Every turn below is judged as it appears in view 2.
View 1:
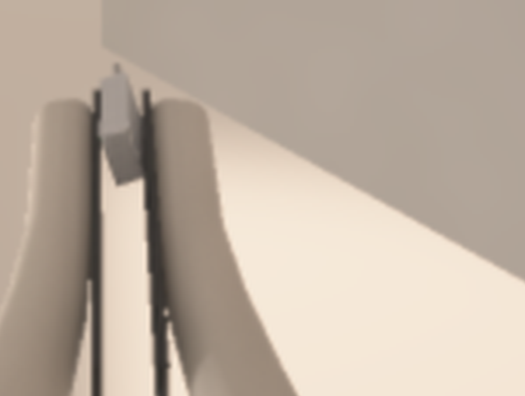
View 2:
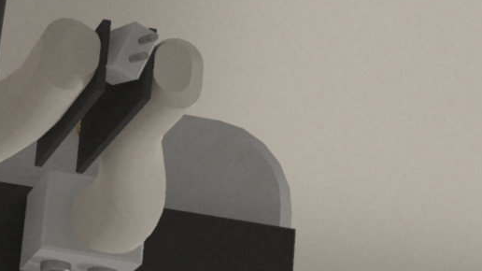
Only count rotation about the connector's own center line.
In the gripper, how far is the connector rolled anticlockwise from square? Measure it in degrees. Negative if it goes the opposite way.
-18
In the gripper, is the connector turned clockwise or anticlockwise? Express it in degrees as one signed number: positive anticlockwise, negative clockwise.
-18
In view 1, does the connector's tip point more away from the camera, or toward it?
away
